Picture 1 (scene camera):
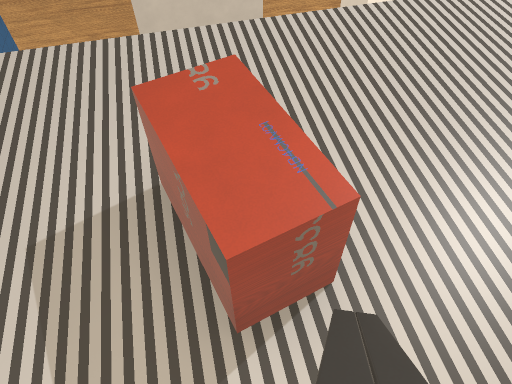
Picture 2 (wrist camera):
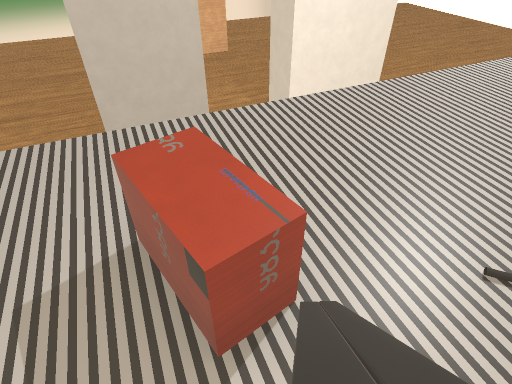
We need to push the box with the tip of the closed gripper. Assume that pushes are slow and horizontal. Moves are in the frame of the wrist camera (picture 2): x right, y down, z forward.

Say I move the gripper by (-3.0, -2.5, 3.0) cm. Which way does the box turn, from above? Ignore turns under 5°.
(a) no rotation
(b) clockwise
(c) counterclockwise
a

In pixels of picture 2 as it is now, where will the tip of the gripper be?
(238, 239)

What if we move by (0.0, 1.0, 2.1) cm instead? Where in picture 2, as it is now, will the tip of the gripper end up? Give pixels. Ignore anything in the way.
(308, 323)

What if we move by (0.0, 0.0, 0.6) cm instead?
(314, 314)

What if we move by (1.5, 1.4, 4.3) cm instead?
(332, 315)

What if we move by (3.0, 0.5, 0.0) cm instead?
(401, 333)

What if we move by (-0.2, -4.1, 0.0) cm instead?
(312, 206)

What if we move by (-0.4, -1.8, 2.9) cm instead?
(296, 254)
